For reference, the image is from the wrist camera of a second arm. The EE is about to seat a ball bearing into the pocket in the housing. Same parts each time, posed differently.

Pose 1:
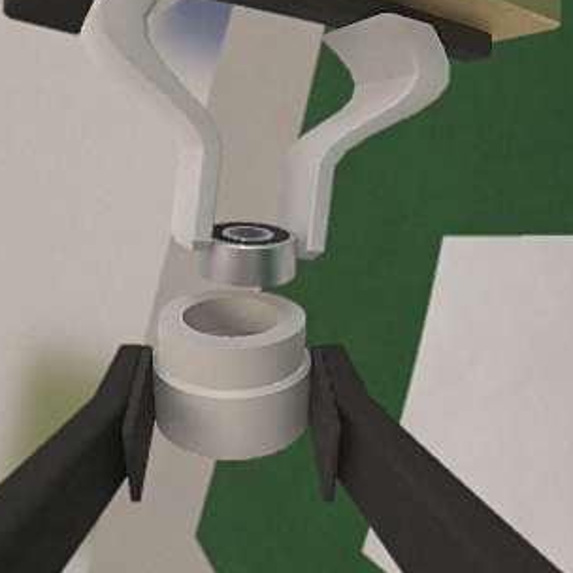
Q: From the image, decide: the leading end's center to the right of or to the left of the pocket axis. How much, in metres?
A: right, 0.0027 m

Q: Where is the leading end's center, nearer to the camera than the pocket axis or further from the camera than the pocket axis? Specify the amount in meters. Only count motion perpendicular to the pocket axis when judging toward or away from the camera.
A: nearer, 0.0001 m

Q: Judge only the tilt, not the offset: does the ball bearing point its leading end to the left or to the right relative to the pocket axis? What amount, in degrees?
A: left, 3 degrees

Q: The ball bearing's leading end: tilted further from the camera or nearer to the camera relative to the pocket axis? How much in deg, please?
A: nearer, 1 degree

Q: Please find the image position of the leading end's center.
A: [245, 270]

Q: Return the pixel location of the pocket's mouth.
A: [231, 315]

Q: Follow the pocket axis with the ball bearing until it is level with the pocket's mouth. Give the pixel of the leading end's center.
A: [245, 316]

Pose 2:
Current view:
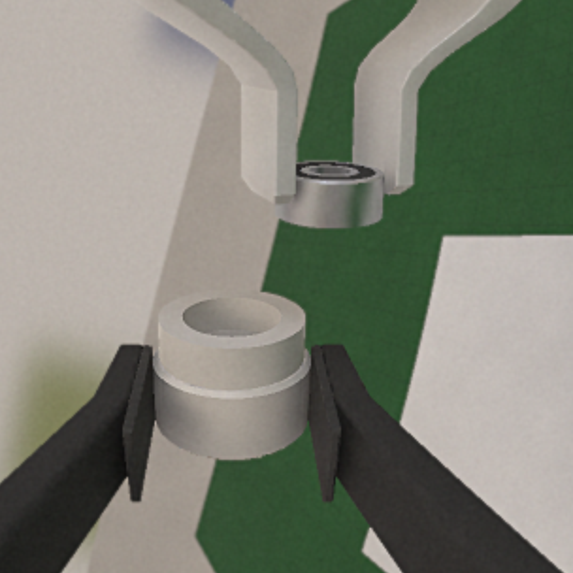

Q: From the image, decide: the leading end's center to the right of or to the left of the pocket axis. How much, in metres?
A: right, 0.0172 m

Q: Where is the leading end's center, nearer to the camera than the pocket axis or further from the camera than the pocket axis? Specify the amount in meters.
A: nearer, 0.0081 m

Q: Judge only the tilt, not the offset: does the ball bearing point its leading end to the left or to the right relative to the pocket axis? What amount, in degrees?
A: 0 degrees

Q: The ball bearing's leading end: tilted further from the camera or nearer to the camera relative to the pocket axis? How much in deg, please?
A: further, 1 degree

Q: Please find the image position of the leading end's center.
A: [328, 213]

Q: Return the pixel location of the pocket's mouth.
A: [231, 315]

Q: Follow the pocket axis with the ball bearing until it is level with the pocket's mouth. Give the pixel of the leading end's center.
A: [322, 335]

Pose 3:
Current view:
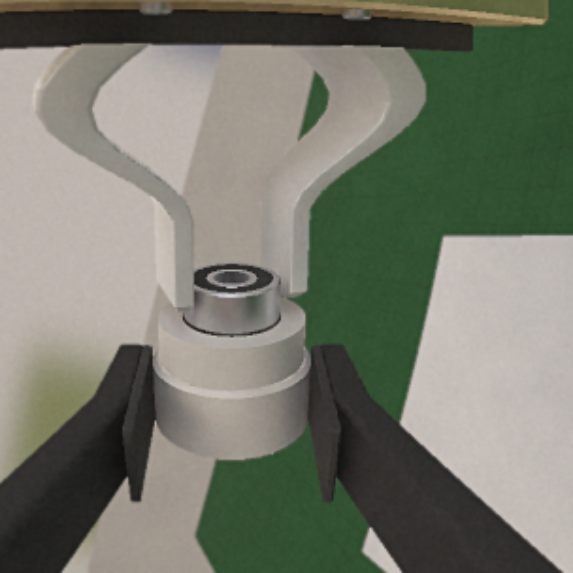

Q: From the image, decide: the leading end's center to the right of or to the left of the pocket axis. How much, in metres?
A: 0.0000 m

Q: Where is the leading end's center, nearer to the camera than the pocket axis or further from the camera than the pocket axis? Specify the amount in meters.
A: 0.0000 m

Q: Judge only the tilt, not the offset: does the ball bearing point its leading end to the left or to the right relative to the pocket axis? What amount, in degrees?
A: 0 degrees

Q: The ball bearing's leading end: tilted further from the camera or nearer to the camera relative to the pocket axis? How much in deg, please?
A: 0 degrees

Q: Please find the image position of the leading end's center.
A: [231, 313]

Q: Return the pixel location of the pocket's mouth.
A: [231, 315]

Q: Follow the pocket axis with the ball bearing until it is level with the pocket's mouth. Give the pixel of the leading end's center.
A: [231, 315]
